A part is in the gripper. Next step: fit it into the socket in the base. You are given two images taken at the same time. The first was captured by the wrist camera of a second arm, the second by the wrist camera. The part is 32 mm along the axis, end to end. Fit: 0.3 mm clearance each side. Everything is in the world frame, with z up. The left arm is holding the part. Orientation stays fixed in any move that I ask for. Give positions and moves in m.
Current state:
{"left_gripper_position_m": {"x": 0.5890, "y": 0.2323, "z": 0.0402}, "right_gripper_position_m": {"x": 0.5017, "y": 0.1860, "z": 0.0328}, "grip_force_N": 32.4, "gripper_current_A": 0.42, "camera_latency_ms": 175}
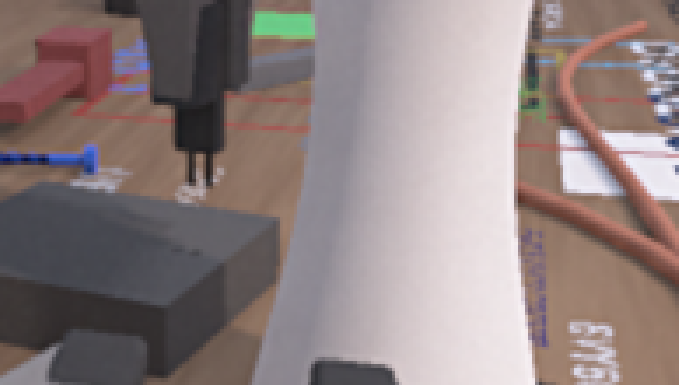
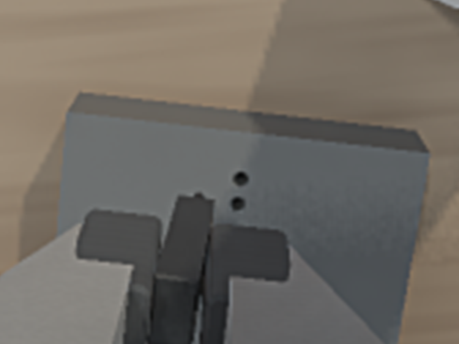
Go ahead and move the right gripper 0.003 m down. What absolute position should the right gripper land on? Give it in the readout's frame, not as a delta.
{"x": 0.5017, "y": 0.1860, "z": 0.0298}

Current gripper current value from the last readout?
0.42 A
